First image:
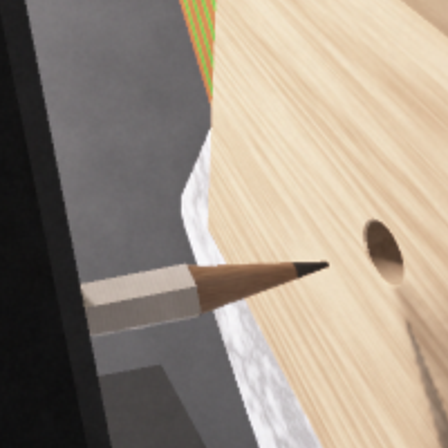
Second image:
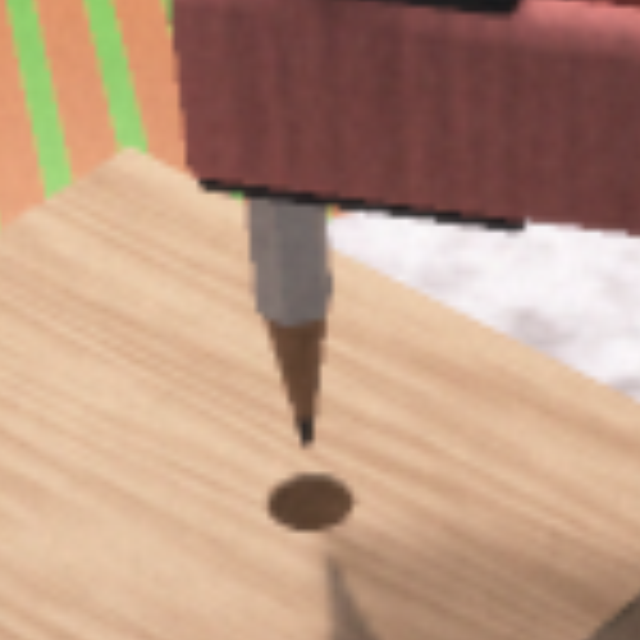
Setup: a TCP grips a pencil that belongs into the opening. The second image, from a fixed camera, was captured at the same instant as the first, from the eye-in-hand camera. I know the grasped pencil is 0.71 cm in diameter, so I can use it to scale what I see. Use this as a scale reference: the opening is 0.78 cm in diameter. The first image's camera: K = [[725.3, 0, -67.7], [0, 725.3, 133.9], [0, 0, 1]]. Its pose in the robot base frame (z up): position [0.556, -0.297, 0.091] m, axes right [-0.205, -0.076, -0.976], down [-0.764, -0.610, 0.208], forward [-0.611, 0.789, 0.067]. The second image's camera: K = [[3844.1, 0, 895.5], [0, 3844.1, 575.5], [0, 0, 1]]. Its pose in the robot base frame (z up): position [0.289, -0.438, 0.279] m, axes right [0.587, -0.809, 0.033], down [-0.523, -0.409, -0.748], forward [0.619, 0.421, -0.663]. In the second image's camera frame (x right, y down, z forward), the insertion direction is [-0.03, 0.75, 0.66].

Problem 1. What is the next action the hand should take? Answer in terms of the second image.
It's lined up and straight, so guide it straight in.
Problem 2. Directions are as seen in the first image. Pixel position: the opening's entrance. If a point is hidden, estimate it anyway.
(382, 253)
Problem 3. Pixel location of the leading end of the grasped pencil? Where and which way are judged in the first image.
(327, 264)
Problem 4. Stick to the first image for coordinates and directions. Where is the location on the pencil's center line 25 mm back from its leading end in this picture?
(121, 304)
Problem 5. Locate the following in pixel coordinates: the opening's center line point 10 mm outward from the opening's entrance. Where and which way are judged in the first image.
(298, 269)
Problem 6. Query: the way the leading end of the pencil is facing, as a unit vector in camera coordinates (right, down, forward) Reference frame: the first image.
[0.98, -0.21, -0.07]
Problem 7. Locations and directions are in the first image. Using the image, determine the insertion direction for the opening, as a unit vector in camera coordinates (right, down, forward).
[0.98, -0.21, -0.07]
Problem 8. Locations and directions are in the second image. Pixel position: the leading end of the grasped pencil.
(307, 447)
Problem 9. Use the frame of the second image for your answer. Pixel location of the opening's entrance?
(310, 501)
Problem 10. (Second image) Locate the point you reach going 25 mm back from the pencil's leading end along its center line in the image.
(287, 225)
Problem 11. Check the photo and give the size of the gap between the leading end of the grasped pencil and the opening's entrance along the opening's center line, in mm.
6.6 mm
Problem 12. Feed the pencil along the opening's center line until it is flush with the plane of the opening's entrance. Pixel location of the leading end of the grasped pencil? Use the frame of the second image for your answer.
(312, 501)
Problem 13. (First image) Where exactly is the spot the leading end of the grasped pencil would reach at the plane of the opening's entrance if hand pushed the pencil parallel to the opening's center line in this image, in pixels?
(383, 253)
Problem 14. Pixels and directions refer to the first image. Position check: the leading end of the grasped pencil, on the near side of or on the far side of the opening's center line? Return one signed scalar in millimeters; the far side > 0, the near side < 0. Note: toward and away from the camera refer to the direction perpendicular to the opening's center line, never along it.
-0.1
